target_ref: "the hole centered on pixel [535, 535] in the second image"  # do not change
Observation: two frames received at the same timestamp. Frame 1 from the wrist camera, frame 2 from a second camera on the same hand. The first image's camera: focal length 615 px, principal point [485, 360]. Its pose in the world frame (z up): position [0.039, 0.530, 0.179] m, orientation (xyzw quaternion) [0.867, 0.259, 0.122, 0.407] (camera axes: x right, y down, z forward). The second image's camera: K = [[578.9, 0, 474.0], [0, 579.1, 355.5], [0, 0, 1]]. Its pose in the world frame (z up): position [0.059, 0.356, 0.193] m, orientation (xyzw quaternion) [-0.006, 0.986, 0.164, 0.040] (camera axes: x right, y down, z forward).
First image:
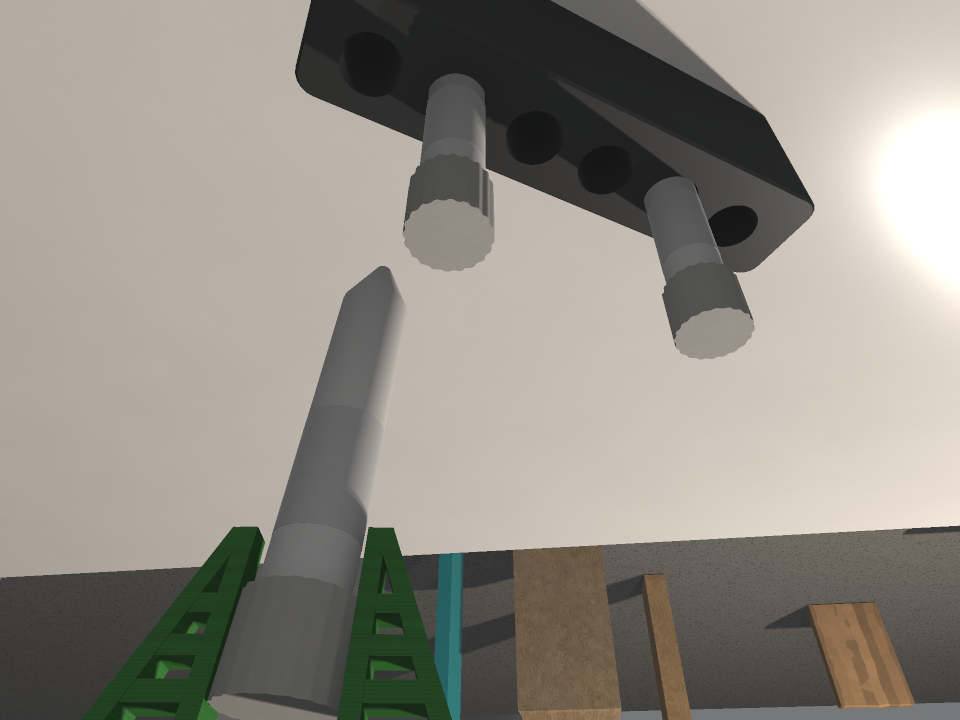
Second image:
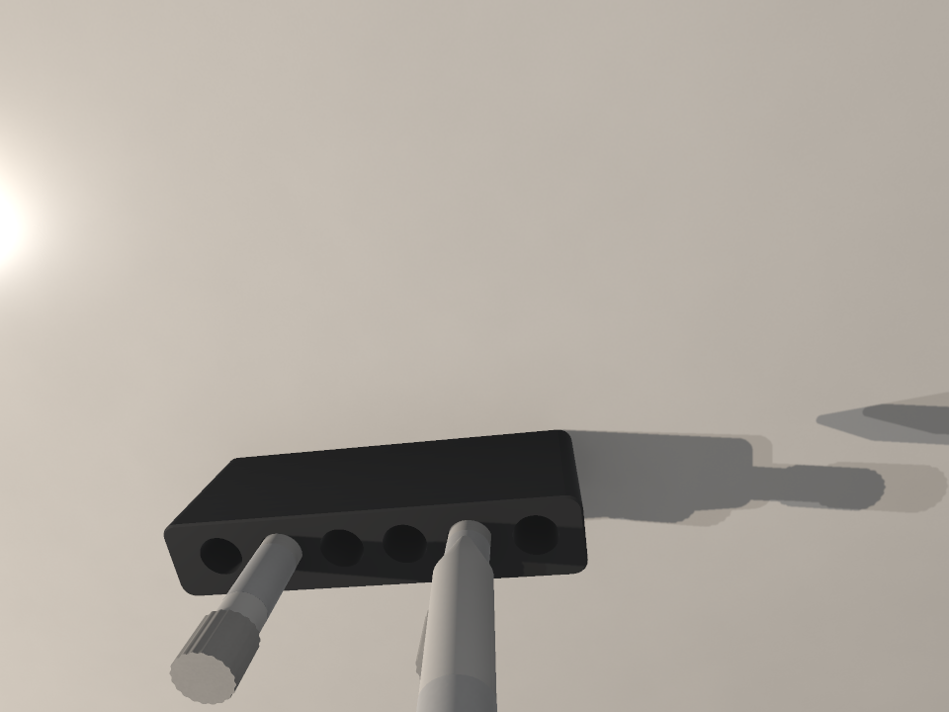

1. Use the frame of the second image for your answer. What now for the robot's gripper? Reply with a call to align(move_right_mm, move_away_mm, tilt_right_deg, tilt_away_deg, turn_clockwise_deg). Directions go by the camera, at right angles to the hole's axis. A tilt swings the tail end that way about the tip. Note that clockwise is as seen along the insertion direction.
align(18.6, 21.9, -4, -1, 0)
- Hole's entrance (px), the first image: [370, 65]
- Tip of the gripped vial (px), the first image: [383, 271]
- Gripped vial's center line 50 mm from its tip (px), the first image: [335, 468]
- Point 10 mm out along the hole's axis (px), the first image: [365, 88]
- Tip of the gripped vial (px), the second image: [464, 541]
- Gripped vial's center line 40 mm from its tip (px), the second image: [457, 692]
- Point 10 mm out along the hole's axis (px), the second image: [536, 556]
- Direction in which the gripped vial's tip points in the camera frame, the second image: [0.01, -0.34, 0.94]
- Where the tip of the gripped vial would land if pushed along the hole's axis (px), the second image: [476, 467]
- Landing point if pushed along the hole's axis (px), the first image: [398, 179]
